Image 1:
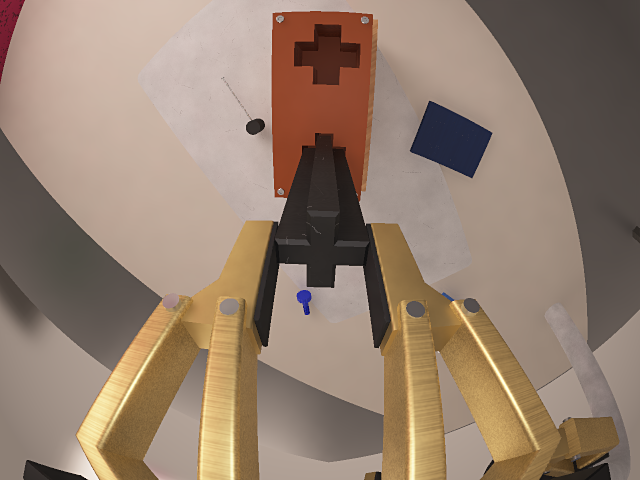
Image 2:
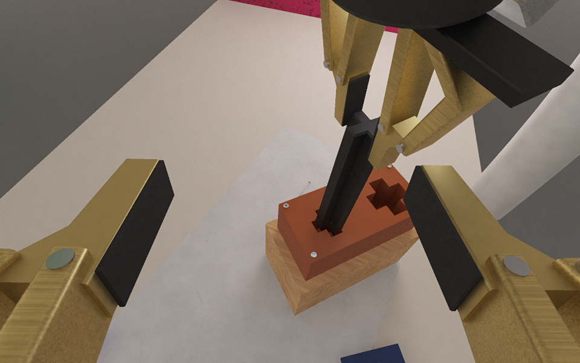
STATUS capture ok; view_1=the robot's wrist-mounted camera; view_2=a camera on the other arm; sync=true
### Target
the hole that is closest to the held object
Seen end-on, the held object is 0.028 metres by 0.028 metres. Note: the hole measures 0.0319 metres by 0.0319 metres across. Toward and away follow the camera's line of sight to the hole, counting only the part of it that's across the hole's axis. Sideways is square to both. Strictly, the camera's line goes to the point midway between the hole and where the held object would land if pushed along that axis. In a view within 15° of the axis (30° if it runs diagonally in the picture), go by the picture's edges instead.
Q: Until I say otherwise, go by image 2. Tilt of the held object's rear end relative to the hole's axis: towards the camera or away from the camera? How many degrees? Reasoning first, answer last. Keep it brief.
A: If it were straight, the held object would be seen about 32° from end-on
It's seen about 30° from end-on
Its rear end leans 32 - 30 = 2° towards the camera, so its tip points away from the camera
Answer: towards, 2°
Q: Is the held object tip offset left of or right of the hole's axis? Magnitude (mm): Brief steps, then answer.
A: Tip at (330, 219), hole at (328, 221)
Gap along the axis ≈ 2.6 mm
Pushed straight in, it lands at (329, 220)
Its miss has a component of 0.7 px right
Scale that way ≈ 1.04 px/mm
Offset = 0.7 / 1.04 = 0.7 mm
Answer: right, 0.7 mm
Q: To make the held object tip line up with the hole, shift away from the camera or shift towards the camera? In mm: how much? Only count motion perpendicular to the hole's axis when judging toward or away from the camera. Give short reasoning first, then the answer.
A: Image 2: tip at (330, 219), hole at (328, 221)
Image 1: tip at (323, 154), hole at (323, 154)
Let g be the gap along the axis, d the offset away from image 2's camera, and s the offset to the right in image 2
s ≈ 0.7 mm
In image 2 it looks 2.0 mm out along the axis: 0.52 g + 0.85 d = 2.0
In image 1 it looks -0.4 mm out along the axis: 0.24 g - 0.61 d - 0.75 s = -0.4
Solving: g = 2.5 mm, d = 0.8 mm
Answer: towards, 0.8 mm
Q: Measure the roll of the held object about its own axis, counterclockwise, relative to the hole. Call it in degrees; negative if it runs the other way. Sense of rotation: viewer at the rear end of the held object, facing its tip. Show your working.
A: Across its tip, its midline runs from (323, 208) to (336, 230)
Matched to the hole, that would run from (323, 208) to (336, 230)
So it's rolled about 0°
Answer: 0
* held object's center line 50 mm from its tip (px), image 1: (323, 175)
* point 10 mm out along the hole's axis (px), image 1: (323, 157)
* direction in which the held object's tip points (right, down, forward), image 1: [0.01, -0.53, 0.85]
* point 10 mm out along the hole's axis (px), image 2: (330, 216)
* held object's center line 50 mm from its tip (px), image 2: (341, 191)
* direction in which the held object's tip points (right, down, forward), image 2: [-0.08, 0.57, 0.81]
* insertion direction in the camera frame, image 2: [-0.07, 0.60, 0.79]
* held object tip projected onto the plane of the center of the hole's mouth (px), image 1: (323, 153)
